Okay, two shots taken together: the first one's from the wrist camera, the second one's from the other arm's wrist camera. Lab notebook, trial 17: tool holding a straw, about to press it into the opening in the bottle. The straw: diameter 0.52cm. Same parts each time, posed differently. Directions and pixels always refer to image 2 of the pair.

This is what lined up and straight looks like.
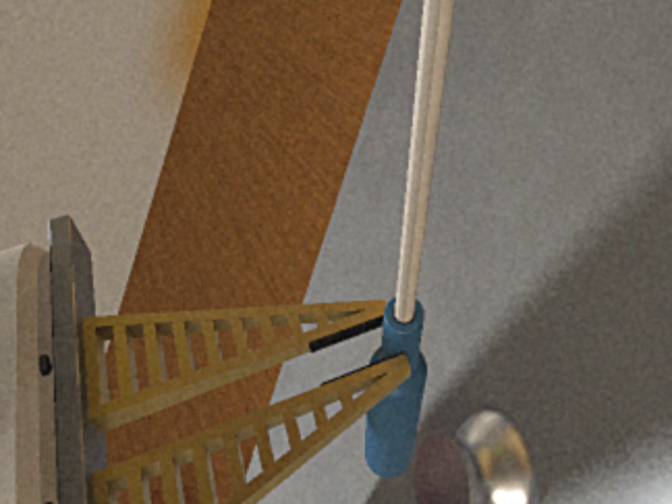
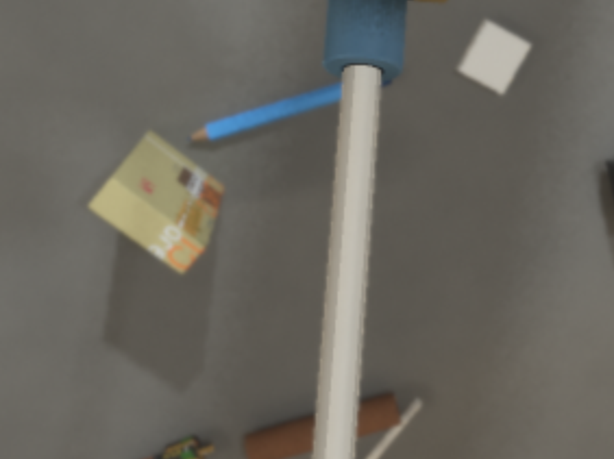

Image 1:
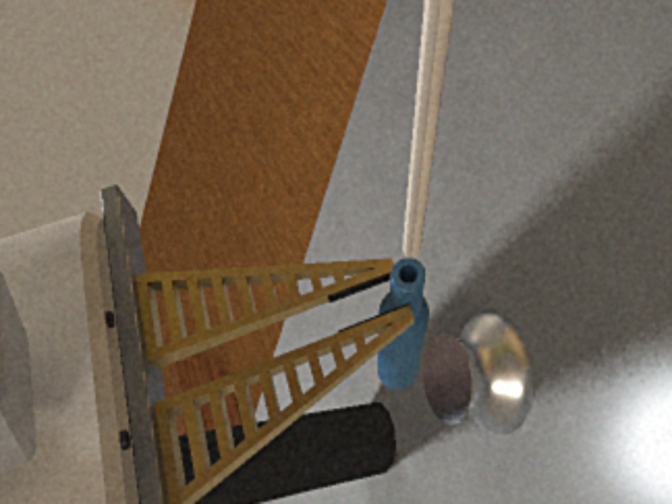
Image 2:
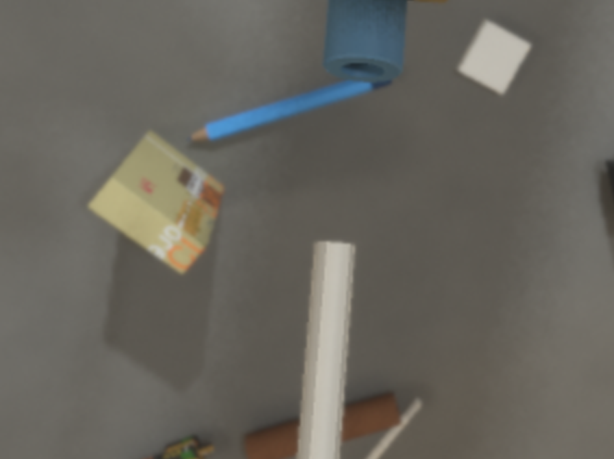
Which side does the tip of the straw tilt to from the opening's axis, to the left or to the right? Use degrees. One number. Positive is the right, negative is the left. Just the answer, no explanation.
0
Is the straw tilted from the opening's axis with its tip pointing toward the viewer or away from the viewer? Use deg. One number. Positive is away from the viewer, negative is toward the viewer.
0
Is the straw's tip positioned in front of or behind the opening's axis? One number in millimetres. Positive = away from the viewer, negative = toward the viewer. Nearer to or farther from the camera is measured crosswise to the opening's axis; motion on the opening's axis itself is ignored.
-0.8
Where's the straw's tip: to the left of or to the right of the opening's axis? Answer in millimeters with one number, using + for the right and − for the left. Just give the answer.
-1.9
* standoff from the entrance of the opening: 24.4 mm

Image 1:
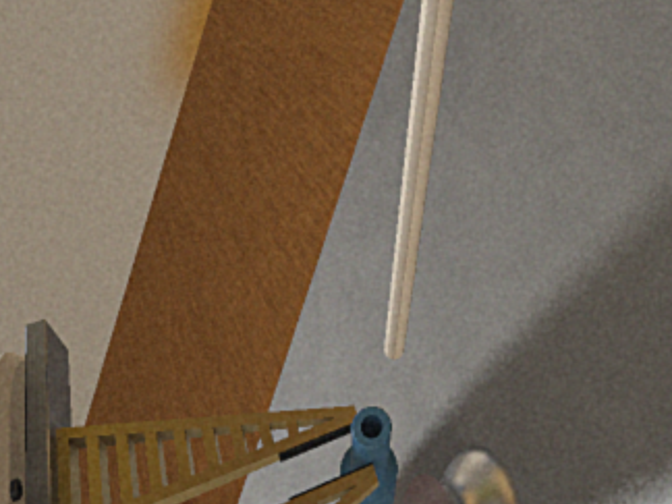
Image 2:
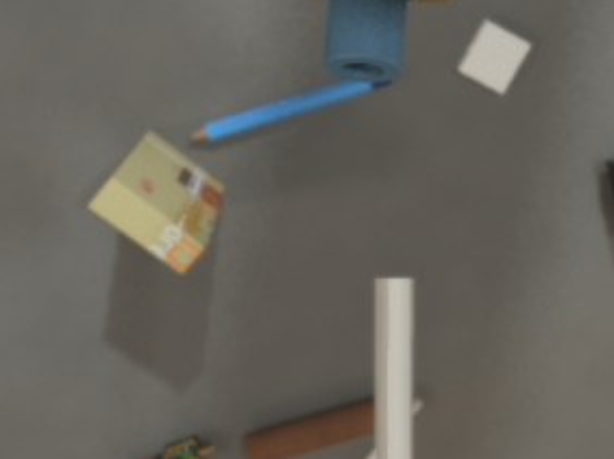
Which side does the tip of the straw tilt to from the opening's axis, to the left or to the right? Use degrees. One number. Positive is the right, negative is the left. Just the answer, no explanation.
-4
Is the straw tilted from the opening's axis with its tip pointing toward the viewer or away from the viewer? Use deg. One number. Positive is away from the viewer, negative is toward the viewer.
-3
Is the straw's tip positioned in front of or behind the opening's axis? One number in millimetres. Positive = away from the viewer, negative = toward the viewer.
8.0
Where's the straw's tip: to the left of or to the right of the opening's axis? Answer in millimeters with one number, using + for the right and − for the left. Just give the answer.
6.5
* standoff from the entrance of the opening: 27.9 mm

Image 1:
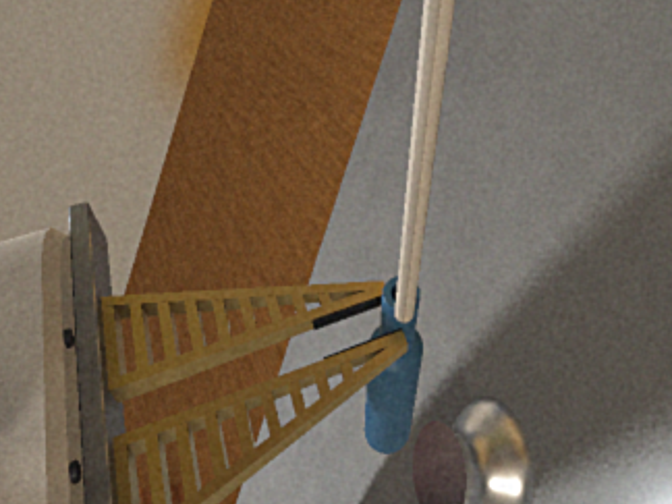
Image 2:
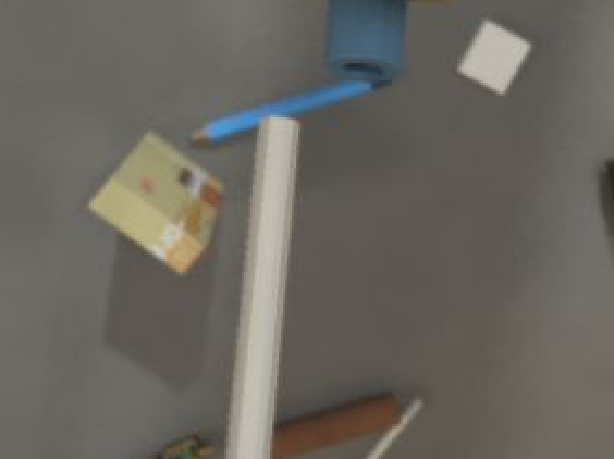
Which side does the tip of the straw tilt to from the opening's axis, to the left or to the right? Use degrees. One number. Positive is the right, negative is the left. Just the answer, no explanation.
0
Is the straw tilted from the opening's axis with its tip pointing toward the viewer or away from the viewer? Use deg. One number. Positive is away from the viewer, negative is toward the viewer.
0
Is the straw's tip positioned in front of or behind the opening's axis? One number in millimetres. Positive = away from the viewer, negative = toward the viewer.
-3.0
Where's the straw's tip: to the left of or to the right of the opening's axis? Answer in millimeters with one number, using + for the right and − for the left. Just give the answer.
-10.5
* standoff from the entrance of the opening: 9.2 mm
